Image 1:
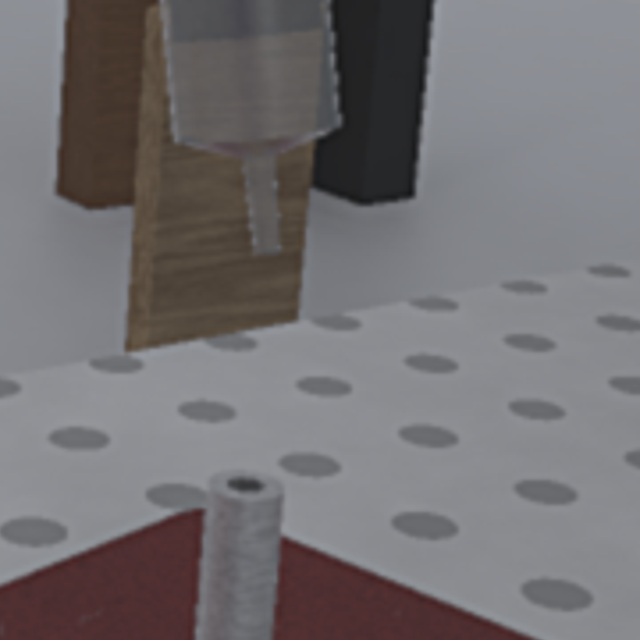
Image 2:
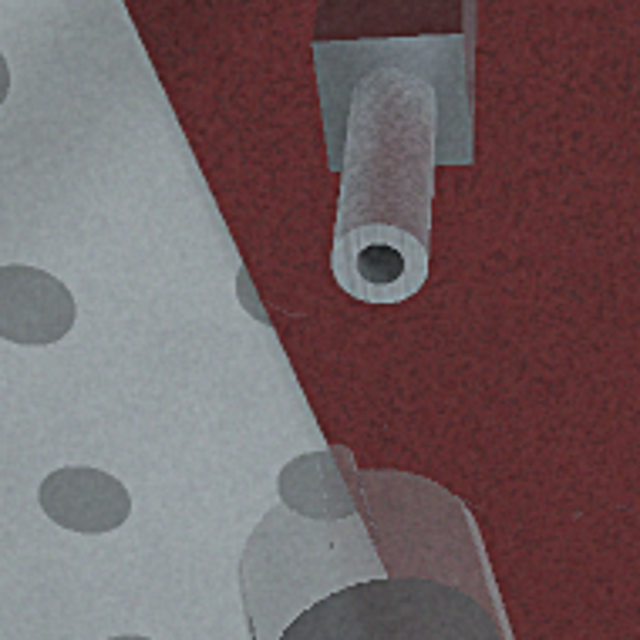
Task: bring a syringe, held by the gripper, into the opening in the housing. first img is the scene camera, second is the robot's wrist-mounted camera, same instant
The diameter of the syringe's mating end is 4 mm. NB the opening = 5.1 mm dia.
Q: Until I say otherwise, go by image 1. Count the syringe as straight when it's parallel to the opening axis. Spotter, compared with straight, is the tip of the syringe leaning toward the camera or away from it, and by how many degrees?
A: Toward the camera, 8°
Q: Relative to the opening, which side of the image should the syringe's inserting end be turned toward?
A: Left
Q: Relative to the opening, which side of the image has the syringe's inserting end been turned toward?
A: Right
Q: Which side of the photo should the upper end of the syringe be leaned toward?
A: The right.
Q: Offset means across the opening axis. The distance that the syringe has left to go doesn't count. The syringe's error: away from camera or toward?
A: Toward the camera.
